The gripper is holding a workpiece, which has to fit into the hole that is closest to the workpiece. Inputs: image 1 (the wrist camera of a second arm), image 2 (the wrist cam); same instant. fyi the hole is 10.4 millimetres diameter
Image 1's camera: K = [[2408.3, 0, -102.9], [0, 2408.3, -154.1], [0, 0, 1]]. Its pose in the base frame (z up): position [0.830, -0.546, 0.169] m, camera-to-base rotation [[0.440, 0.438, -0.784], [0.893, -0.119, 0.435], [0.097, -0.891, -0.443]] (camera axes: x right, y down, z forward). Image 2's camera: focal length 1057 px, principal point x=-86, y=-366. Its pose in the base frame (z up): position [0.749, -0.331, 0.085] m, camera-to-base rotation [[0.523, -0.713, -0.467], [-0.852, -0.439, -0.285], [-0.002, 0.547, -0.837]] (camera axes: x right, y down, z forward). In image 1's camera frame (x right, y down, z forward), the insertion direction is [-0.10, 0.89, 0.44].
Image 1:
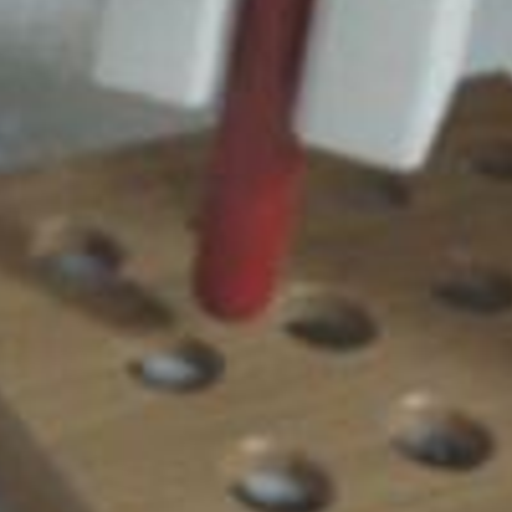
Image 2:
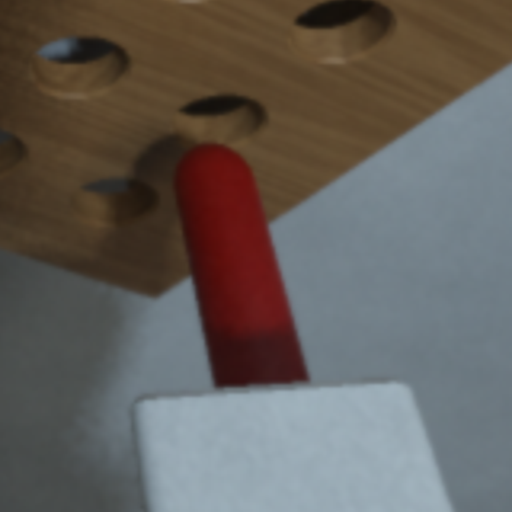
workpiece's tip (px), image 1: x=226, y=315
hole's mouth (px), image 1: x=170, y=357
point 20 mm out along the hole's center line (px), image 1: x=200, y=196
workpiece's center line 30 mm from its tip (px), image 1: x=271, y=65
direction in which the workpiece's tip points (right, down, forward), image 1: [-0.09, 0.89, 0.44]
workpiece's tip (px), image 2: x=205, y=148
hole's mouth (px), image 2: x=218, y=124
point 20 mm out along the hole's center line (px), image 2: x=267, y=314
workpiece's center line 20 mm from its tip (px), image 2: x=255, y=357
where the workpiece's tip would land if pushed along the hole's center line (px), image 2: x=195, y=103
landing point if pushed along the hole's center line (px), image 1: x=218, y=356
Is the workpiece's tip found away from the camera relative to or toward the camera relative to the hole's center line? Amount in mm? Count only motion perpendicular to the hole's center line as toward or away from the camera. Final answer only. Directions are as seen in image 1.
away, 1.8 mm
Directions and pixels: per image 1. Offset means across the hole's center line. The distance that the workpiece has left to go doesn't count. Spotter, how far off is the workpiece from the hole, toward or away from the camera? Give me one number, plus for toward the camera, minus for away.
-1.8 mm
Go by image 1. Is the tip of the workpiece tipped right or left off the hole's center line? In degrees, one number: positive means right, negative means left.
1
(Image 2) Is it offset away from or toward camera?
Toward
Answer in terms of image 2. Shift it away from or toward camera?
Away
